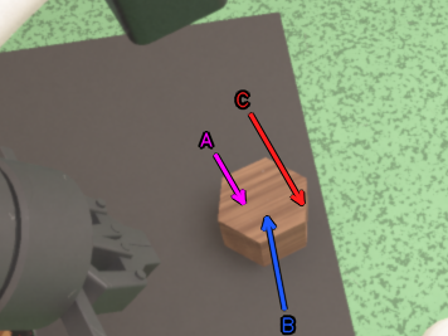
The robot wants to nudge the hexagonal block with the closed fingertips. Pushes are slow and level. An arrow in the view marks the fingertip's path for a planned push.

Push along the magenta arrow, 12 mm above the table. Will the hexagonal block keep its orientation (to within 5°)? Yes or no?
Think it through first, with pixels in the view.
The push goes from (215, 155) to (243, 202).
In the view, it goes mostly down.
The center of mass is at (265, 212).
The push's line passes left of the center of mass.
Pushing down, left of the center of mass, turns it counterclockwise.
Answer: No
